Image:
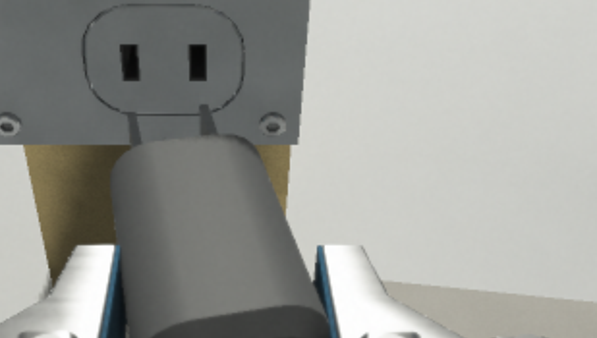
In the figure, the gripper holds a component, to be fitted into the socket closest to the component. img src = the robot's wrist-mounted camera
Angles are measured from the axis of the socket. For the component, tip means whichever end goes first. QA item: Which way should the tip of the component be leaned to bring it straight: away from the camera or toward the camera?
The tip should be leaned 2.2° toward the camera.
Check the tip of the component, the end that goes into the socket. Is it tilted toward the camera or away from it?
Away from it
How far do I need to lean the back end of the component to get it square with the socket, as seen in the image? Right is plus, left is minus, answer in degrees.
-11.4°
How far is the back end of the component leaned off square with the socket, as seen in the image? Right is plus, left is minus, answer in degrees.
11.4°
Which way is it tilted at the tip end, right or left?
left
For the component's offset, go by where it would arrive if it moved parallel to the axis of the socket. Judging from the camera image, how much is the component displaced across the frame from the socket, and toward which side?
1.9 mm toward the right
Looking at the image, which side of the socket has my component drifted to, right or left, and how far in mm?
Right, 1.9 mm
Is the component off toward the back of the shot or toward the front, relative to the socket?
Toward the back
